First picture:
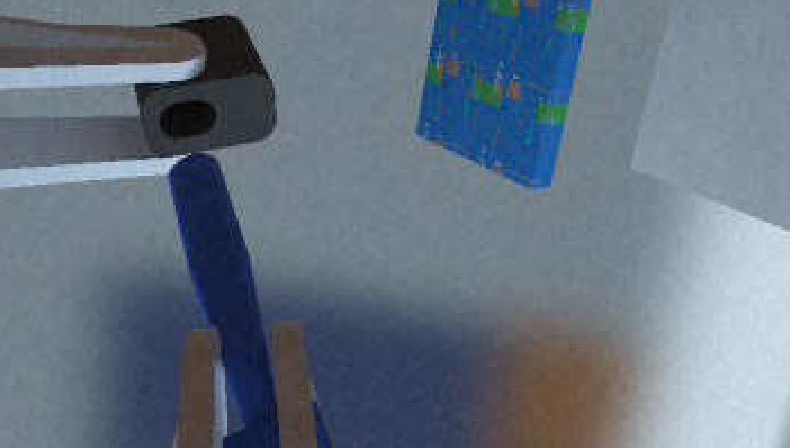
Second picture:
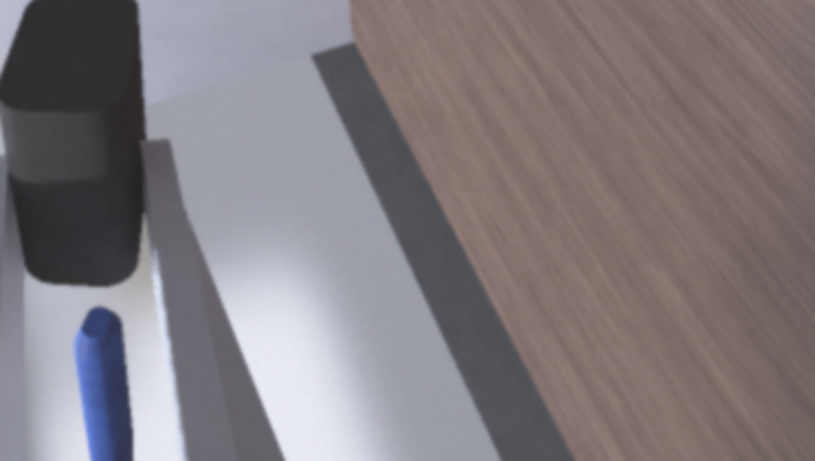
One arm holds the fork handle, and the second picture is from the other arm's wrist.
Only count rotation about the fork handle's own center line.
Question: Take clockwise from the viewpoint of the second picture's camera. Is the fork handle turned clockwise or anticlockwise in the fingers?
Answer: clockwise
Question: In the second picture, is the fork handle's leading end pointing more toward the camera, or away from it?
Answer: toward
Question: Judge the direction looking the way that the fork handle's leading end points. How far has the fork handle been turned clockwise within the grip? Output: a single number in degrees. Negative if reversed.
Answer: -14.3
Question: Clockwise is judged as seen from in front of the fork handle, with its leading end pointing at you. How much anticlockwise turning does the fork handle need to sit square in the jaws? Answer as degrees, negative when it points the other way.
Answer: 14.3
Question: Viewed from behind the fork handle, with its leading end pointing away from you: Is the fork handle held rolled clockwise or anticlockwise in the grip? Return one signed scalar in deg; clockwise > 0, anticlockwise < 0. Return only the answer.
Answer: -14.3
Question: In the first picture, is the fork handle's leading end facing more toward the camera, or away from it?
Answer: away
